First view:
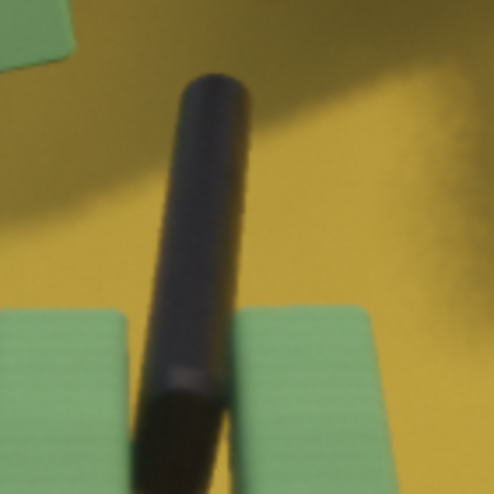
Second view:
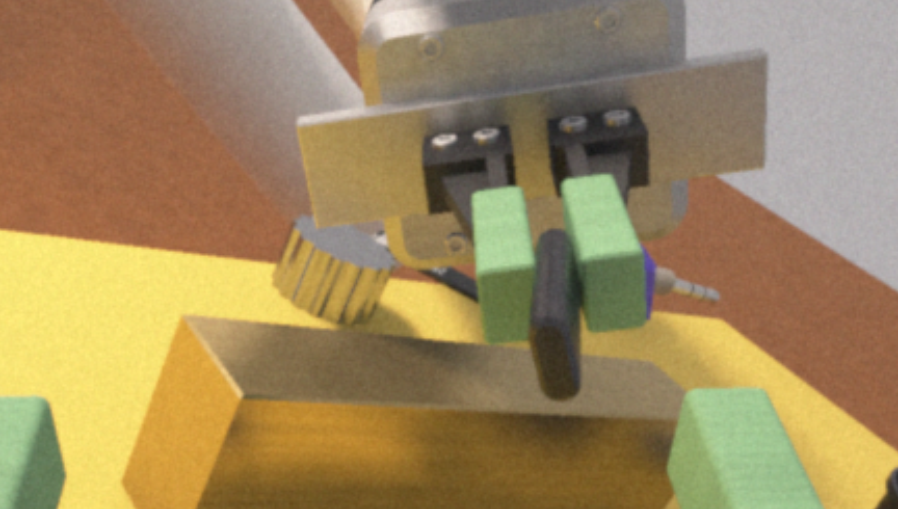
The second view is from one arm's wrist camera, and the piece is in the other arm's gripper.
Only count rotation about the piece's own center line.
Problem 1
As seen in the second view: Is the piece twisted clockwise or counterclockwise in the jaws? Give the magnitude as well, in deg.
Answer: Counterclockwise, 7 deg

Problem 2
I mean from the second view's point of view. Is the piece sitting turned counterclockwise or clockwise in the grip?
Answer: Counterclockwise
